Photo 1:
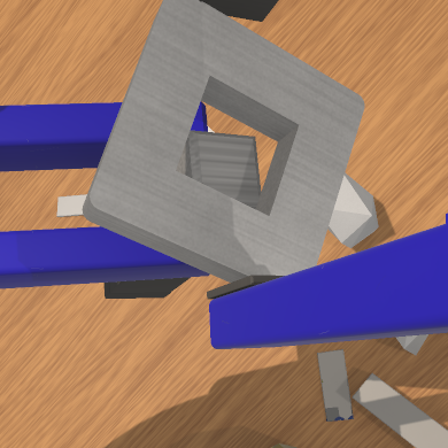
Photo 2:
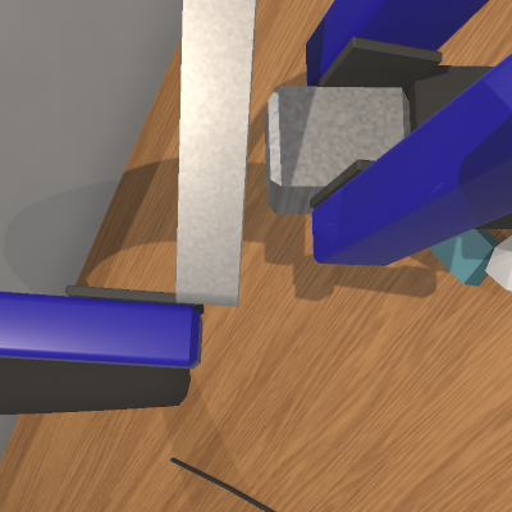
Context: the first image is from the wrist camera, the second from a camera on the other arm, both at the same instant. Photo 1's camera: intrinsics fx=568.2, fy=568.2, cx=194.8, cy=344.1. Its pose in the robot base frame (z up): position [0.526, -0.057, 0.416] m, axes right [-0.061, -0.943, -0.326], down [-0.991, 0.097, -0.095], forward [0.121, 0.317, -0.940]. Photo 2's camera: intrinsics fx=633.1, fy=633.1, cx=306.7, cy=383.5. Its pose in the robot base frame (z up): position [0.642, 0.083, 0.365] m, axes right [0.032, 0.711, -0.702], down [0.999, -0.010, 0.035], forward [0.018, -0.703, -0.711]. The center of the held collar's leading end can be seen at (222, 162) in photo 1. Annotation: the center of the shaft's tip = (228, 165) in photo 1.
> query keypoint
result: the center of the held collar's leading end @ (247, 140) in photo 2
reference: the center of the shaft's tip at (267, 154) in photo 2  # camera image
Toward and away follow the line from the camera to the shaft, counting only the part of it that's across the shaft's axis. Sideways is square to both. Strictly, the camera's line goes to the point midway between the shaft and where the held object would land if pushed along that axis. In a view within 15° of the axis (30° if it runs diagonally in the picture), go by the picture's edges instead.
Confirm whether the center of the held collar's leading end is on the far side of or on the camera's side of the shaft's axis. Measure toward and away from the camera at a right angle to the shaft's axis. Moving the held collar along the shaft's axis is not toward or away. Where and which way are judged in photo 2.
camera's side
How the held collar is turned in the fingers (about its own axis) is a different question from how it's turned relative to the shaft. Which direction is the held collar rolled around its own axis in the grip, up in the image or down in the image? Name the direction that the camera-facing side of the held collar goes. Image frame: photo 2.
down
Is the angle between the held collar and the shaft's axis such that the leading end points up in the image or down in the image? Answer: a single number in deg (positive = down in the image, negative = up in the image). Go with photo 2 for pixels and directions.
5.4
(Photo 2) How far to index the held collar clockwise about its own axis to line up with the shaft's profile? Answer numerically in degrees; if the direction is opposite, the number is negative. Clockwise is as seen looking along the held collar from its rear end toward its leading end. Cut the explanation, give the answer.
-22.8
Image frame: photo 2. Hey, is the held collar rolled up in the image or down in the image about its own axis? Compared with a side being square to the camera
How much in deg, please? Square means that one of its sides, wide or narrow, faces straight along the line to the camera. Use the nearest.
1.0° down
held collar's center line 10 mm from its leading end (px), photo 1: (237, 149)
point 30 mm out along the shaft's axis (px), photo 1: (281, 108)
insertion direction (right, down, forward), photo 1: [-0.34, 0.14, 0.93]
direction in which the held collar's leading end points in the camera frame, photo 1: [-0.34, 0.04, 0.94]
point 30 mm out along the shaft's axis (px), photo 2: (129, 154)
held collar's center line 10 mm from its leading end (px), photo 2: (200, 135)
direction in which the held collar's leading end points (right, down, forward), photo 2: [0.99, 0.06, 0.12]
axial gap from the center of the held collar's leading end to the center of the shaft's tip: 0.4 cm
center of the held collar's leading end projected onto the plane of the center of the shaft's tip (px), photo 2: (268, 140)
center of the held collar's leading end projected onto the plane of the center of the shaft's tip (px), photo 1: (215, 169)
